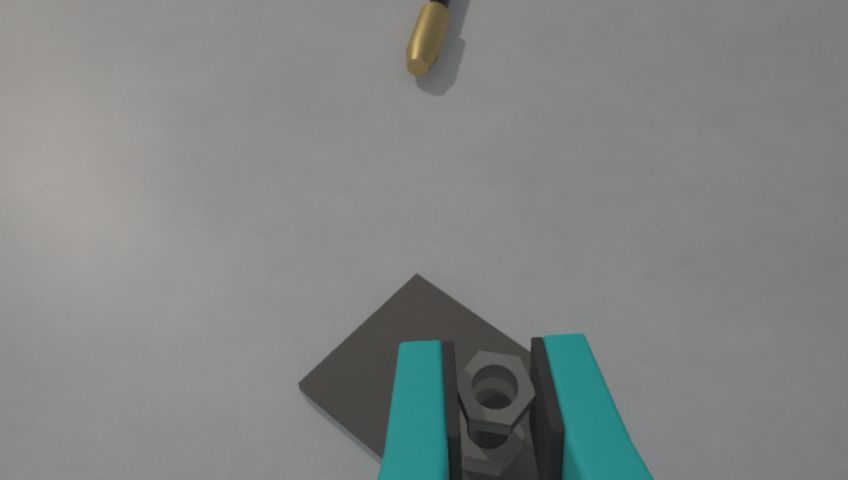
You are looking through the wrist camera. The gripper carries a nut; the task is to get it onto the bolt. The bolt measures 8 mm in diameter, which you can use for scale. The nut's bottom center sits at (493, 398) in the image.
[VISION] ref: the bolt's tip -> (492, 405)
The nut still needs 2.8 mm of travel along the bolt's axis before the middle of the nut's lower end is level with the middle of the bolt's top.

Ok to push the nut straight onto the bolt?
No. Tilt the nut's back end 10° to the far side, pivoting on its bottom. Then slide it straight on.

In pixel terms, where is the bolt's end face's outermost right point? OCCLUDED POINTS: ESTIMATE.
(512, 410)

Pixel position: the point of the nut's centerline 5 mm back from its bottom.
(494, 390)

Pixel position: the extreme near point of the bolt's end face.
(488, 424)

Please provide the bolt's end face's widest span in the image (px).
41

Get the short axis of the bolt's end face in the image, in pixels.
36

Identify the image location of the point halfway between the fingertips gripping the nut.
(492, 383)

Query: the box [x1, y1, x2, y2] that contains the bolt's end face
[472, 387, 512, 424]

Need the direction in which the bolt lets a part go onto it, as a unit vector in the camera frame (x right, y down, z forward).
[-0.02, 0.64, 0.77]

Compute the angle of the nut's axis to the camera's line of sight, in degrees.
19

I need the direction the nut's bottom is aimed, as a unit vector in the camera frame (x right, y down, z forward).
[0.04, 0.50, 0.87]

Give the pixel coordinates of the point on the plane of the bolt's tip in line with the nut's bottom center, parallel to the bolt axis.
(492, 405)

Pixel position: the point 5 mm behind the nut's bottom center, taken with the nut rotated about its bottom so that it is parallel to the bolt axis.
(495, 385)
